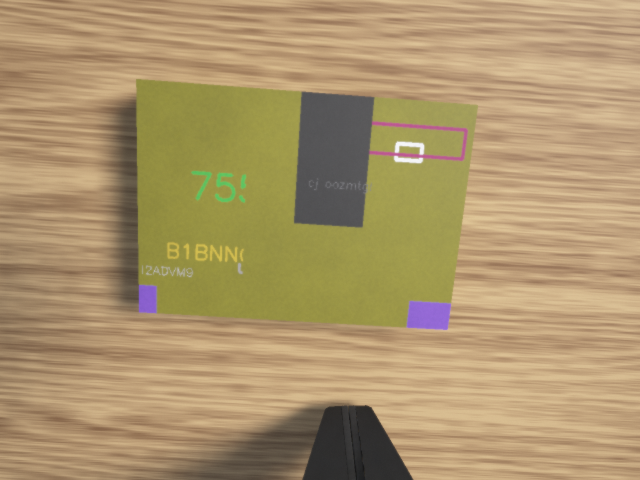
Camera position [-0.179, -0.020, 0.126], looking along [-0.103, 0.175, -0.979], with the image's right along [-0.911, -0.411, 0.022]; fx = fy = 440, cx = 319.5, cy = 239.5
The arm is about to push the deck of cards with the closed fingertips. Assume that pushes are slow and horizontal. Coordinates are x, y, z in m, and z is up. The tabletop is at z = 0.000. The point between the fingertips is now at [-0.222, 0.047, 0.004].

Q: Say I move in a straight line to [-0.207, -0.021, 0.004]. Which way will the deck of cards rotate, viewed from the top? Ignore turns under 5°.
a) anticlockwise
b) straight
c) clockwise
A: a

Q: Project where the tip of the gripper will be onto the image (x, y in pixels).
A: [403, 189]

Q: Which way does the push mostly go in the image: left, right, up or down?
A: up

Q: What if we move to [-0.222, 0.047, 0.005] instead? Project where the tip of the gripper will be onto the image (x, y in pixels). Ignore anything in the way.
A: [348, 411]

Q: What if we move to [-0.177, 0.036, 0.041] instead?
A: [194, 392]
